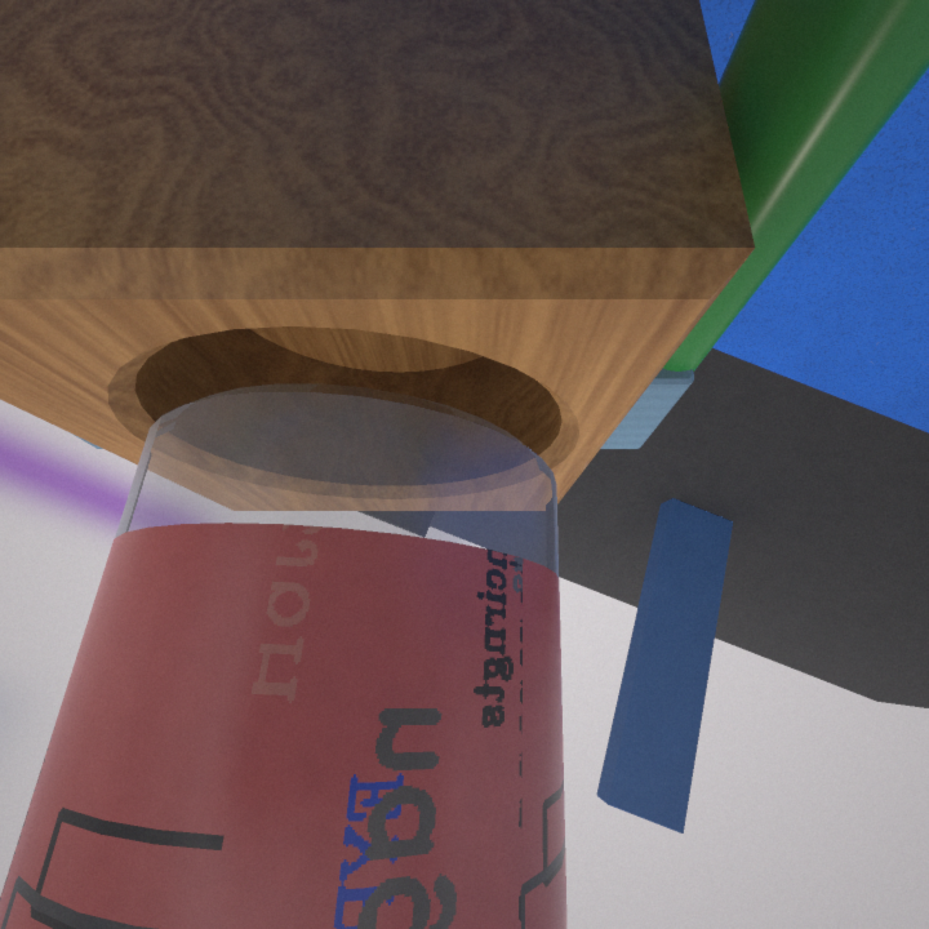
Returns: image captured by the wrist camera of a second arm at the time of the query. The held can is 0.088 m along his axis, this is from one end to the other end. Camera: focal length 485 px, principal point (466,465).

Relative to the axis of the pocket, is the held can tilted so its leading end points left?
no
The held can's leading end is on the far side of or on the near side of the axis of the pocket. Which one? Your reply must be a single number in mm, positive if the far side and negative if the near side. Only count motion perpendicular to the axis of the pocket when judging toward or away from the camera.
-0.3
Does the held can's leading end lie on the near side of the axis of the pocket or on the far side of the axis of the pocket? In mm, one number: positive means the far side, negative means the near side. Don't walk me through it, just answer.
-0.3
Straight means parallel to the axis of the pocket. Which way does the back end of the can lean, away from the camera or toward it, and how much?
Toward the camera, 2.9 degrees.
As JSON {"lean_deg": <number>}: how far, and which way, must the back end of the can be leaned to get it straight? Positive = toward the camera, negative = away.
{"lean_deg": -2.9}
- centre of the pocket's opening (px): (364,448)
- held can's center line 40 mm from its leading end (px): (318,847)
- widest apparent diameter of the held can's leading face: 367 px
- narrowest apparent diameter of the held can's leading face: 127 px
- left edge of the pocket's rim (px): (148,433)
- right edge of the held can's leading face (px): (529,491)
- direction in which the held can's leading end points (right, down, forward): [0.05, -0.93, 0.36]
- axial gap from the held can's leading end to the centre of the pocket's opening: 3.4 mm
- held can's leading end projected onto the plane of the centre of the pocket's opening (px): (369,447)
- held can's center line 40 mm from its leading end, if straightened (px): (343,838)
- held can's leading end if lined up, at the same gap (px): (362,473)
